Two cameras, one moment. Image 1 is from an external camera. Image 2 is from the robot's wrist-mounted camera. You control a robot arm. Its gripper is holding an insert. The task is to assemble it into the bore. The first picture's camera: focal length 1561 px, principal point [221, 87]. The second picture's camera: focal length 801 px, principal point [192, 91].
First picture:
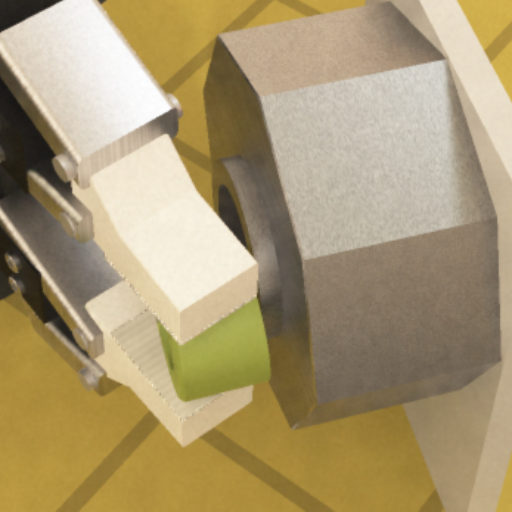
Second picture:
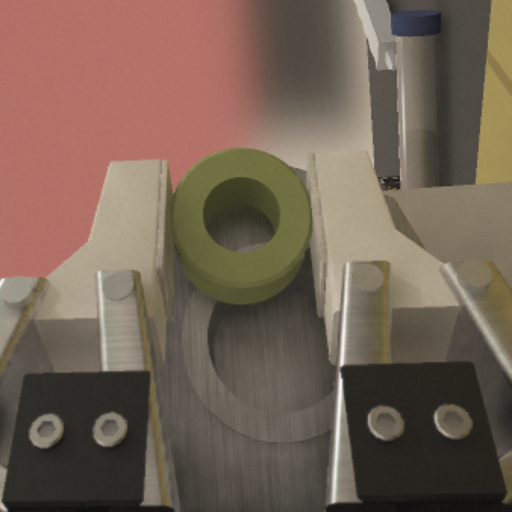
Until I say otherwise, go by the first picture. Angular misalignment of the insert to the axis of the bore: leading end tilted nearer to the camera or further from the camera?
Nearer
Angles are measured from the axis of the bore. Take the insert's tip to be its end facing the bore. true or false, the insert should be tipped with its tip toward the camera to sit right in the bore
false
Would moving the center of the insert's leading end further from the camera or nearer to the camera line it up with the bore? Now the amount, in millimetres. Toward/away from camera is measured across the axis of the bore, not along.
Further, 14 mm
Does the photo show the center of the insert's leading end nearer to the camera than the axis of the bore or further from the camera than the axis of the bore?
Nearer
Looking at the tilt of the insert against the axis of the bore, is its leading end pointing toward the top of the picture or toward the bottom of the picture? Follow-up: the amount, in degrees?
Up, 1.2°
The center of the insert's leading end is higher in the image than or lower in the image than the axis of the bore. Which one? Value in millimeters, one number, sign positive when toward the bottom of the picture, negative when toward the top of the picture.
12
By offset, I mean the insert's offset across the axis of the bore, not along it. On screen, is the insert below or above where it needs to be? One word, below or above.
below
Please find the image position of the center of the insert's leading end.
[251, 313]
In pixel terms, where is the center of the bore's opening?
[235, 249]
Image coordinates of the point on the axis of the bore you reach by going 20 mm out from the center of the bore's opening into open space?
[129, 273]
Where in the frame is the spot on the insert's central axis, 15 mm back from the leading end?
[167, 333]
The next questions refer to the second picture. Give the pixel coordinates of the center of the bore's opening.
[278, 337]
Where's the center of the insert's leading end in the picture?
[240, 237]
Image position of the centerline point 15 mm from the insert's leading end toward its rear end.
[241, 214]
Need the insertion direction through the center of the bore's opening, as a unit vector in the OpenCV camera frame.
[0.08, 0.42, 0.90]
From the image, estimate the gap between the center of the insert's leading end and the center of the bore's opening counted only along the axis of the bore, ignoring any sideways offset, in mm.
2 mm
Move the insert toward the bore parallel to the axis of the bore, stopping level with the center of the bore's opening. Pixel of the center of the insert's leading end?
[240, 240]
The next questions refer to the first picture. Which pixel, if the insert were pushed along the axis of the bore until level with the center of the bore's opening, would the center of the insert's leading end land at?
[263, 310]
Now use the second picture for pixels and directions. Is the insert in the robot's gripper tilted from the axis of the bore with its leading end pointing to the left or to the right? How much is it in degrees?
Left, 2.3°
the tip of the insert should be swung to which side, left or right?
right
